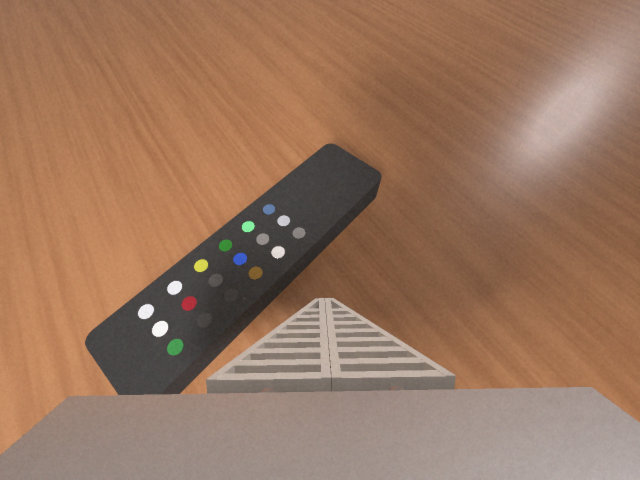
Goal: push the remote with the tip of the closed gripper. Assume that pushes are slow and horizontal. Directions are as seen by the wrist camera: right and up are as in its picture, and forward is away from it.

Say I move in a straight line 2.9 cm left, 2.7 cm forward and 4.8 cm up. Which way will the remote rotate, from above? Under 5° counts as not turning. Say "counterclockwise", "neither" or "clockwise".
counterclockwise
